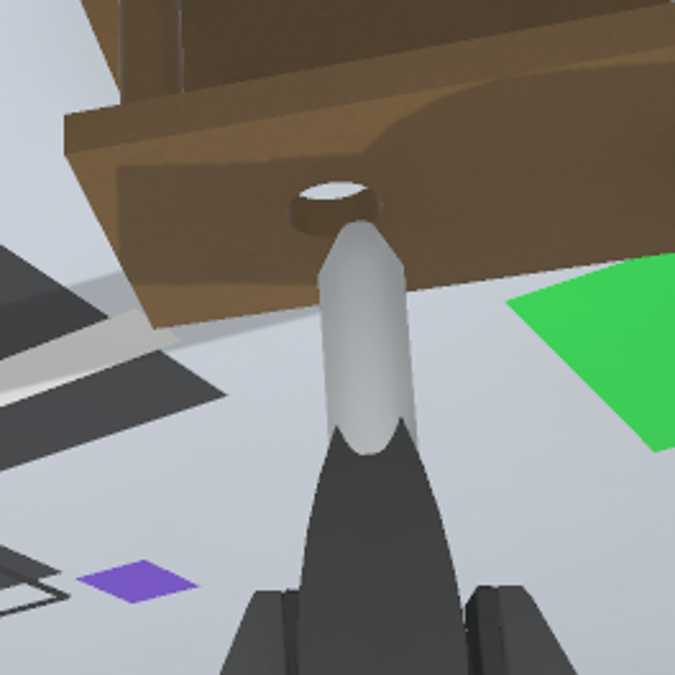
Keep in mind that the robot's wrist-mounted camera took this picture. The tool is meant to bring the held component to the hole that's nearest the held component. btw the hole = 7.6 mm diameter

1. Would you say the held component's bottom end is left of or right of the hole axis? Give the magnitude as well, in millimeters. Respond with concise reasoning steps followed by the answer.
Tip at [357, 231], hole at [333, 210]
Gap along the axis ≈ 2.0 mm
Pushed straight in, it lands at [356, 209]
Its miss has a component of 22.6 px right
Scale that way ≈ 12.81 px/mm
Offset = 22.6 / 12.81 = 1.8 mm
So: 1.8 mm right
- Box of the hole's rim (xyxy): [285, 182, 381, 236]
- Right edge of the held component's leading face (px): [375, 229]
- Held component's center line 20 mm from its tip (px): [374, 464]
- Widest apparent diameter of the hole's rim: 96 px
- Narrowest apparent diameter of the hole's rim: 53 px
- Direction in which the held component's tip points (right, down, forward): [-0.02, -0.95, 0.31]
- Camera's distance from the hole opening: 12.9 cm
